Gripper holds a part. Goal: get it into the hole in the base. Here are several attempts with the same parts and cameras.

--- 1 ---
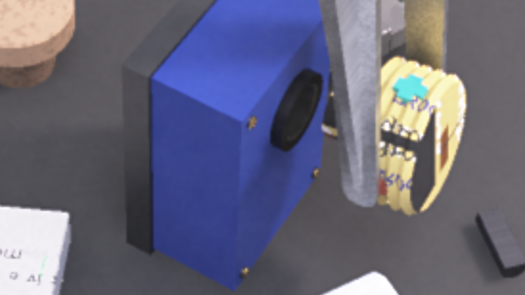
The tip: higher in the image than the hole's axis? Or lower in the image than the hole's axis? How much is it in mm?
Higher, 6 mm
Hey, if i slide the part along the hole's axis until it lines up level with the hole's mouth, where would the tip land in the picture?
(307, 97)

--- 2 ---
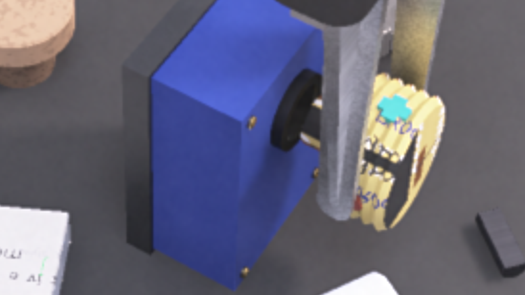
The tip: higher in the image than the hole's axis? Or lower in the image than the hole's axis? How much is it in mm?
0 mm
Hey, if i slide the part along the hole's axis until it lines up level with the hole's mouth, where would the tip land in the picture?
(302, 112)

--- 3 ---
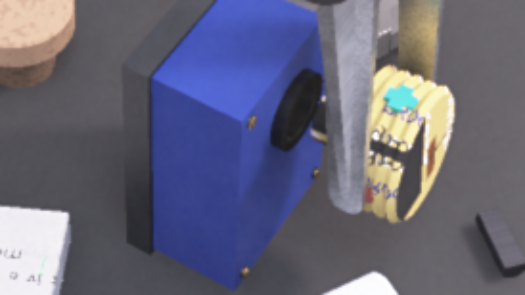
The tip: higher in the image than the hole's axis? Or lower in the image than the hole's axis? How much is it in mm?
Higher, 3 mm
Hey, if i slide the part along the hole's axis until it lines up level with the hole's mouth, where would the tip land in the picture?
(306, 106)

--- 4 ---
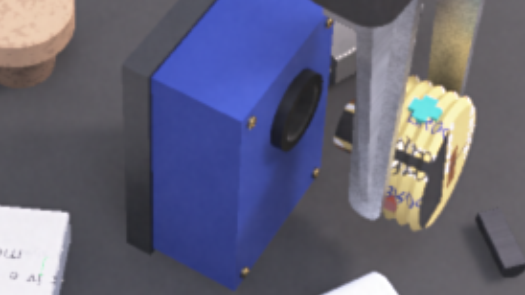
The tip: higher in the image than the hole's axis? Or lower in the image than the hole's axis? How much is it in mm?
Higher, 3 mm
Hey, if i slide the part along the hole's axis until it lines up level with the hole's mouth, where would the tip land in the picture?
(316, 108)

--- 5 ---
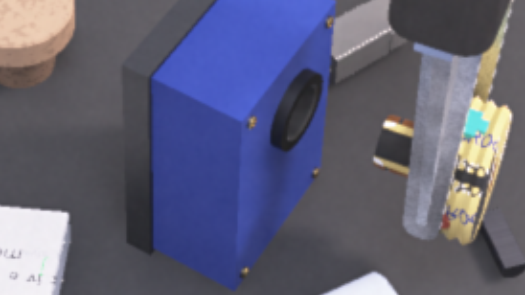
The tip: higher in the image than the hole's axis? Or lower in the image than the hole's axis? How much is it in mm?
Higher, 3 mm
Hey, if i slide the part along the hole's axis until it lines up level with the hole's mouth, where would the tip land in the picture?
(311, 106)

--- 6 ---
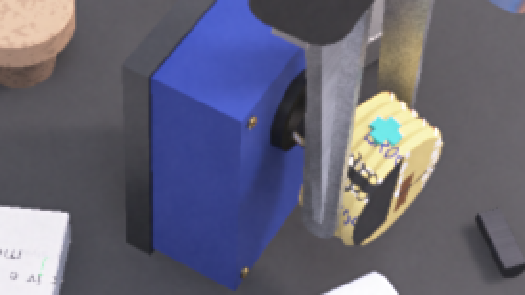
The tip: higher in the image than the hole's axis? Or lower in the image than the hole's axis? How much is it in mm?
Lower, 1 mm
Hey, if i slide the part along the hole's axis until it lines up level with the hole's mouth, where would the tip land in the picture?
(299, 113)

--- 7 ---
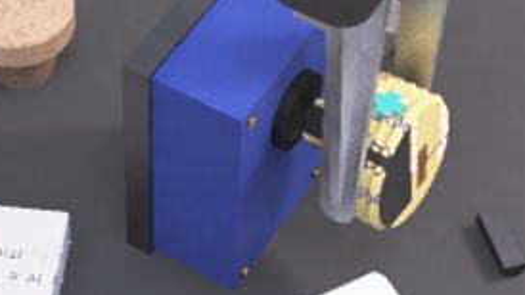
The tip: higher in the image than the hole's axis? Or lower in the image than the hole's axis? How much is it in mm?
Higher, 1 mm
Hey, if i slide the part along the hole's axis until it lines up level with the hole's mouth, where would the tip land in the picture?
(304, 112)

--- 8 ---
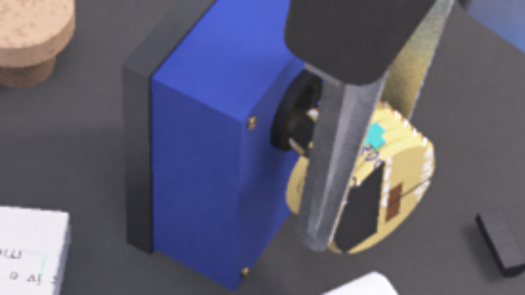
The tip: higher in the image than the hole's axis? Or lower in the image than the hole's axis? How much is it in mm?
Lower, 4 mm
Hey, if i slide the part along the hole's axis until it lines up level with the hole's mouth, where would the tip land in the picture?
(301, 123)
